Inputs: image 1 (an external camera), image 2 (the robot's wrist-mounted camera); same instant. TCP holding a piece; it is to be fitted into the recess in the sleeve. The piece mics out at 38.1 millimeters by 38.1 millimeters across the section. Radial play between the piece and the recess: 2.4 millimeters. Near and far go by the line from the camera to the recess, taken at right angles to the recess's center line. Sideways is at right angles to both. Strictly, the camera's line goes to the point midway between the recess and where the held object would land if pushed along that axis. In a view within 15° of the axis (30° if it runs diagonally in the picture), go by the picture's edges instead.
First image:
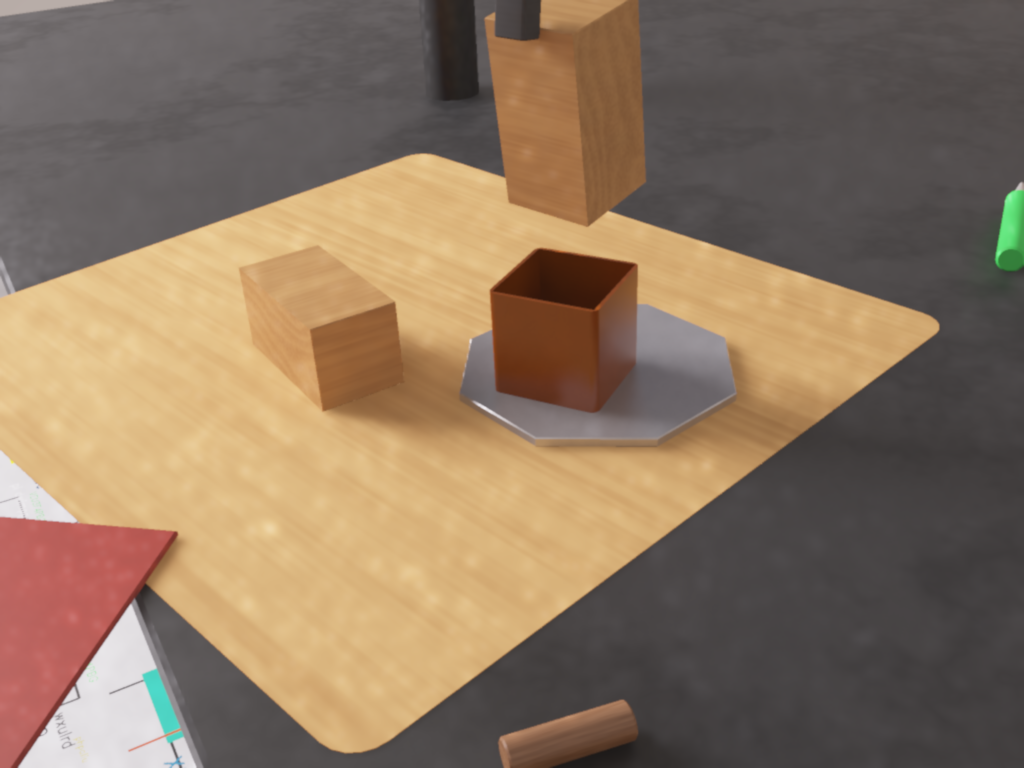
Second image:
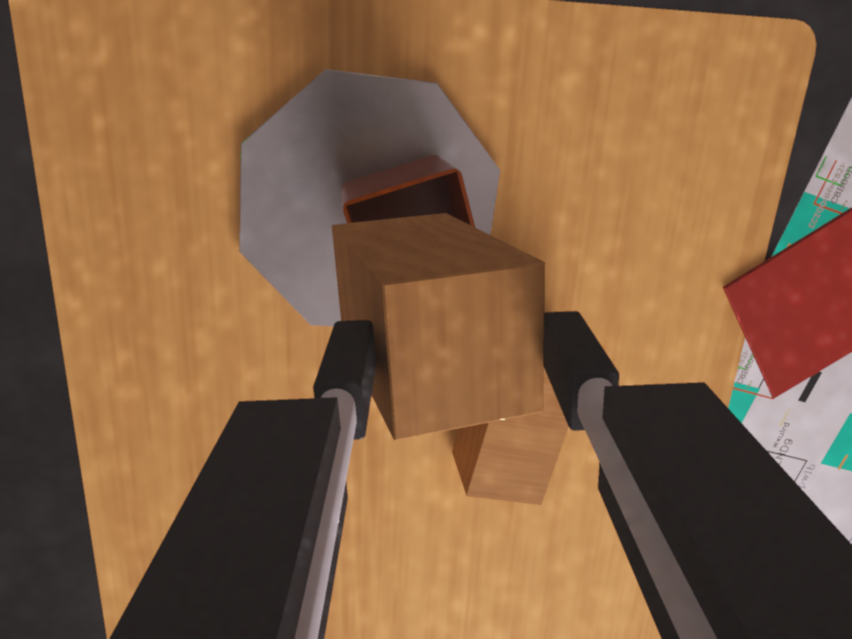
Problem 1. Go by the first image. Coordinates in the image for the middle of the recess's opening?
(564, 277)

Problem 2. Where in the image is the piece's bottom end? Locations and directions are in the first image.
(577, 193)

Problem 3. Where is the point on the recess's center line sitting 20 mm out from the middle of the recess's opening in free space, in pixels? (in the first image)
(563, 230)

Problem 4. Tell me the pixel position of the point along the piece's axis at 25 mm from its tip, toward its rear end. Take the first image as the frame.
(572, 134)

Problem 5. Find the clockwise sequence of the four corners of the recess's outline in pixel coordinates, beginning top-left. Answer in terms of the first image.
(491, 291), (539, 248), (635, 264), (594, 310)

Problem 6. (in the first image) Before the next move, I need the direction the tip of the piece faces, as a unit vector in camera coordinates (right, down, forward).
[0.11, 0.77, 0.63]

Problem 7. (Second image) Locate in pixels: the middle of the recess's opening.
(417, 242)

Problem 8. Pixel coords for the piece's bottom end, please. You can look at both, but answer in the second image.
(393, 275)

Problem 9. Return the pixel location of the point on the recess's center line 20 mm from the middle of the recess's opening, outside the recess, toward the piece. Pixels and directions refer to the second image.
(424, 256)

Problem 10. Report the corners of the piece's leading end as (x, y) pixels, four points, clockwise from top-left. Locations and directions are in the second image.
(332, 225), (444, 214), (448, 319), (343, 335)

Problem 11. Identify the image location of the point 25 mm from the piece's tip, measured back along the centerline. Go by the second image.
(413, 295)

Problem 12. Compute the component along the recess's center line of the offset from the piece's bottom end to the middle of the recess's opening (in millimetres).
31

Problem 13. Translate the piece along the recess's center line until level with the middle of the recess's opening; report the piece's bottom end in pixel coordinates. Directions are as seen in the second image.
(385, 252)

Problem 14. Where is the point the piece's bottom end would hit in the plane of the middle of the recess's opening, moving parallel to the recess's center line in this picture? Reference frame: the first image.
(578, 265)

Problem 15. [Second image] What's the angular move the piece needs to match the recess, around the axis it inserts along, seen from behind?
13.3 degrees counterclockwise
